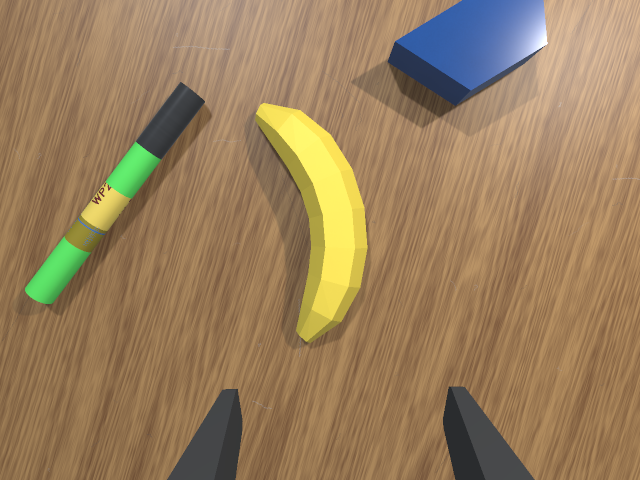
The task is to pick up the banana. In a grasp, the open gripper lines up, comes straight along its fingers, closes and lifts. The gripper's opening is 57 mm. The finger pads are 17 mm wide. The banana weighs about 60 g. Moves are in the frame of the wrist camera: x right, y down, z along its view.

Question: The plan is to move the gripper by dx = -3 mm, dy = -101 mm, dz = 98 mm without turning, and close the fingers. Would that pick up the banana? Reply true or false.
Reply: false
